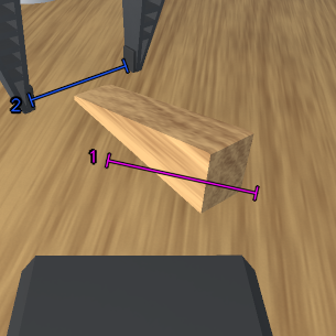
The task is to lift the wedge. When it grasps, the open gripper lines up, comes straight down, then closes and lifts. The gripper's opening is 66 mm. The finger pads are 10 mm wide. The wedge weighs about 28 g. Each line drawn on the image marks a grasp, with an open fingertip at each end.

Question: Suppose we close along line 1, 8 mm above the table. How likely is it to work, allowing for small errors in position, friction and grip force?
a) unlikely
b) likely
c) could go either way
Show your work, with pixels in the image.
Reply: Open fingertips: (107, 160) and (256, 193)
Way in: clear.
The fingers overlap it by 24 mm from their tips.
They meet a corner or a slope.
That's too steep for friction to hold.
Answer: a
